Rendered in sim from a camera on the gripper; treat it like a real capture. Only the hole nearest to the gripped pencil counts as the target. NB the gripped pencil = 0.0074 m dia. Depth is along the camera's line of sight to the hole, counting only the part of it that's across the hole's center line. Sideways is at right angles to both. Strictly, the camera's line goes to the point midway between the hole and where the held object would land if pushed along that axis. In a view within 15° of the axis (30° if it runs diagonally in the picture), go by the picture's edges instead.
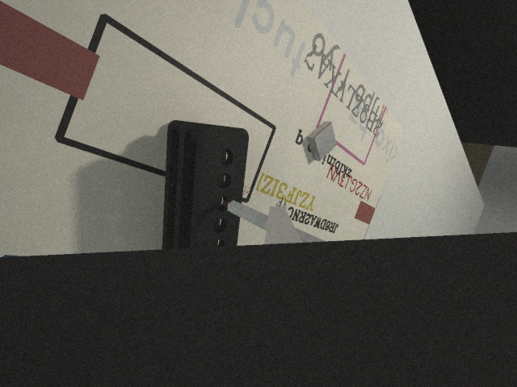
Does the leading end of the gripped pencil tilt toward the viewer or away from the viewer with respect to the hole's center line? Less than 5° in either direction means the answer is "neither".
neither
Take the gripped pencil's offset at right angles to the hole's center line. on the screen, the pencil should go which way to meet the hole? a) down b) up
a
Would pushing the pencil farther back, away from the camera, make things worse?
No
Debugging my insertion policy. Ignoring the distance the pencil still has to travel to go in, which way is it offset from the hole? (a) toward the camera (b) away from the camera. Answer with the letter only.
a
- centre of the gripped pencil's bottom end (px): x=221, y=201
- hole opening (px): x=222, y=203
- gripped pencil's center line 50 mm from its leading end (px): x=279, y=229
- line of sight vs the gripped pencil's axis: 34°
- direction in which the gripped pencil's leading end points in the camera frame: [-0.61, -0.22, 0.76]
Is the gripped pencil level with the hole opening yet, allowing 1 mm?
yes
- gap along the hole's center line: 0.2 mm
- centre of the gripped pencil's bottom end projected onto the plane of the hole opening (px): x=221, y=201
